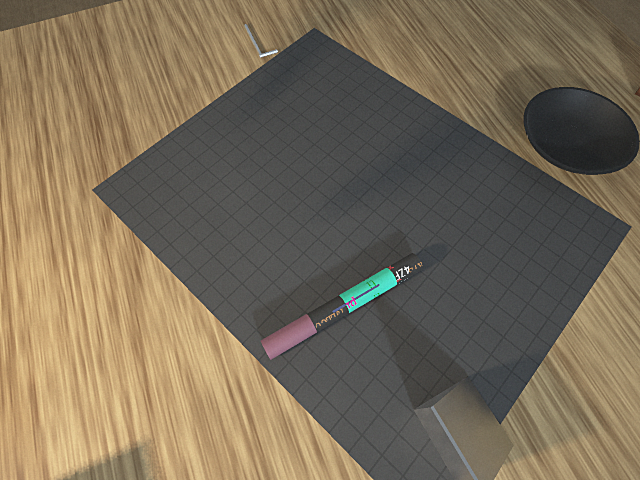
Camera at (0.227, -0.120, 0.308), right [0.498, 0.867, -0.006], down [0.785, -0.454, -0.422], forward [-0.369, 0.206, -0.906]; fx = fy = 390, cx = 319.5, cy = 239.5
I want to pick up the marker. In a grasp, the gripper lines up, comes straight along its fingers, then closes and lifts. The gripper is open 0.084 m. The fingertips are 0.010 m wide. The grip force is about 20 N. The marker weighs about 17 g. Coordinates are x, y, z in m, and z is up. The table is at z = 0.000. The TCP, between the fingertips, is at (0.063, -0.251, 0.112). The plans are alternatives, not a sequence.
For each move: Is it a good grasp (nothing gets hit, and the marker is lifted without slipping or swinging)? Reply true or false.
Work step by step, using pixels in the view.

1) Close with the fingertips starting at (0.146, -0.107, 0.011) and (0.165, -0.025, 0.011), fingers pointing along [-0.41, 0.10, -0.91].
Open fingertips: (284, 312) and (386, 282)
Their height above the table: 0.011 m
Way in: a finger hits the marker at (387, 281).
Answer: false

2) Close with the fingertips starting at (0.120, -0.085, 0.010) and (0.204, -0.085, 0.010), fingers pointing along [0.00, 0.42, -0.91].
Open fingertips: (294, 272) and (348, 366)
Their height above the table: 0.010 m
Way in: clear.
The fingers overlap it by 0.009 m from their tips.
Width at the pads: 0.015 m
Once gripped, the pads press on it head-on.
Weight: about 17 g
Center of mass: (344, 304)
The pads can hold that.
Answer: true

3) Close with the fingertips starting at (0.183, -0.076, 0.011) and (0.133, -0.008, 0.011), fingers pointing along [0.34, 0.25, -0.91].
Open fingertips: (343, 334) and (382, 241)
Their height above the table: 0.011 m
Way in: clear.
The fingers overlap it by 0.008 m from their tips.
They meet a corner or a slope.
That's too steep for friction to hold.
Answer: false

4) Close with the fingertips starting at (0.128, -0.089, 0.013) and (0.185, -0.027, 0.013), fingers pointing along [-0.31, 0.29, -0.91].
Open fingertips: (293, 282) and (398, 304)
Their height above the table: 0.013 m
Way in: clear.
The fingers overlap it by 0.006 m from their tips.
They meet a corner or a slope.
That's too steep for friction to hold.
Answer: false

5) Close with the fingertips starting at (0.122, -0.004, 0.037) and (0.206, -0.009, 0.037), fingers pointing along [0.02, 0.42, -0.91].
Open fingertips: (382, 214) and (443, 307)
Their height above the table: 0.037 m
Way in: clear.
Between the pads: nothing. They close 0.021 m short of it.
Answer: false

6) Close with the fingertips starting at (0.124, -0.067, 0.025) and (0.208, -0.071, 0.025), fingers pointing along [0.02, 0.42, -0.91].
Open fingertips: (315, 259) and (369, 358)
Their height above the table: 0.025 m
Way in: clear.
Between the pads: nothing. They close 0.008 m short of it.
Answer: false

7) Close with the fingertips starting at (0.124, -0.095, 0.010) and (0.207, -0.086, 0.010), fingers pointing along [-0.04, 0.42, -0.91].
Open fingertips: (285, 281) and (348, 371)
Their height above the table: 0.010 m
Way in: clear.
The fingers overlap it by 0.009 m from their tips.
Width at the pads: 0.015 m
Once gripped, the pads press on it about 5° from head-on.
Weight: about 17 g
Center of mass: (344, 304)
The pads can hold that.
Answer: true

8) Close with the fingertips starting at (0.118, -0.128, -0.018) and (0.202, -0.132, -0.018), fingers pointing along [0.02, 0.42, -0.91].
Open fingertips: (250, 305) and (292, 399)
Their height above the table: -0.018 m
Way in: a finger hits the table at (276, 412).
Answer: false
